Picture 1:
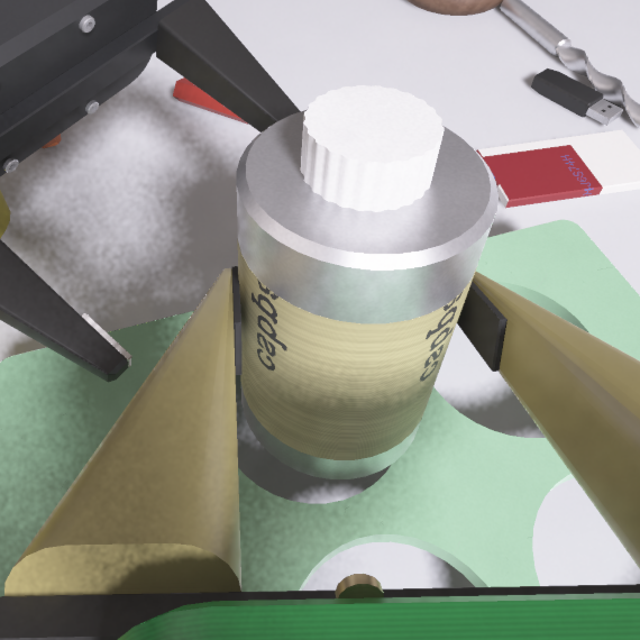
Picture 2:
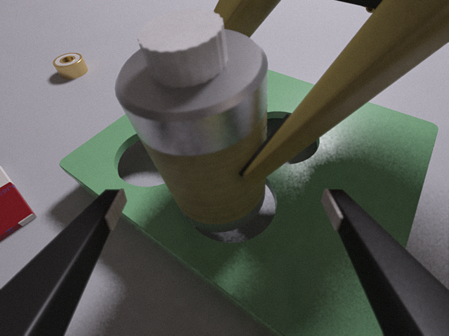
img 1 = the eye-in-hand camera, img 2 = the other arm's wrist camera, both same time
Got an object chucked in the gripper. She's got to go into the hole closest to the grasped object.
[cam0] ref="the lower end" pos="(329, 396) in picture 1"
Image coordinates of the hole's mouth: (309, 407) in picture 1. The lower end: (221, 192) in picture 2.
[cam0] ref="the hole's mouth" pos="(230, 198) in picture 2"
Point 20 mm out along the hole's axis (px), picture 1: (312, 376)
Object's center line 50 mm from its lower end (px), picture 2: (208, 139)
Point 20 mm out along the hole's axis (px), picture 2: (230, 180)
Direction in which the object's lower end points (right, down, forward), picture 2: [0.12, 0.59, 0.80]
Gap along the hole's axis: 2.5 mm
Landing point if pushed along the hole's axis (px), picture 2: (221, 194)
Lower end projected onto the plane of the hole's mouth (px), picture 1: (328, 400)
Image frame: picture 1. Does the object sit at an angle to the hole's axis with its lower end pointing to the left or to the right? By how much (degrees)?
Left, 1 degree
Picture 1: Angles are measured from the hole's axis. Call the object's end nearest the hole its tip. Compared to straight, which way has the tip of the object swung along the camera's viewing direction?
Toward the camera
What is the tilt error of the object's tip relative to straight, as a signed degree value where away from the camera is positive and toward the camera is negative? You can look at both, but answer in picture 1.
-5°
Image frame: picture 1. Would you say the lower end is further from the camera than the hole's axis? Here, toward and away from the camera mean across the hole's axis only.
Yes
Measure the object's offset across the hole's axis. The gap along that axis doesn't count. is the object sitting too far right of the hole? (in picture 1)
yes
